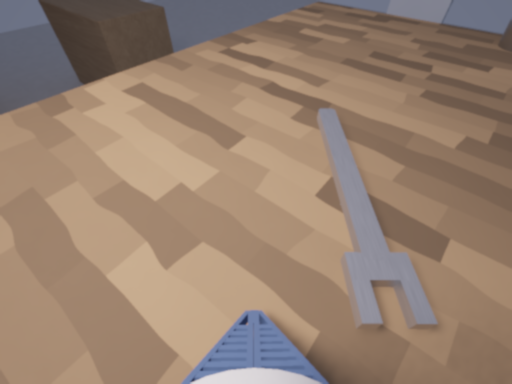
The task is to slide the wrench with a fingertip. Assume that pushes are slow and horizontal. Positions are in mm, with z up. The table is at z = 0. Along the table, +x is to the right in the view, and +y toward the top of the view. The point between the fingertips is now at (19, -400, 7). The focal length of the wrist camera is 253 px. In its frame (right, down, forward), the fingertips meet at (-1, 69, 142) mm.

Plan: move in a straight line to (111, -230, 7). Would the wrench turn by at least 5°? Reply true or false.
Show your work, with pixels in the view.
The push goes from (253, 314) to (344, 135).
In the view, it goes mostly up.
The center of mass is at (351, 191).
The push's line passes left of the center of mass.
Pushing up, left of the center of mass, turns it clockwise.
Answer: true
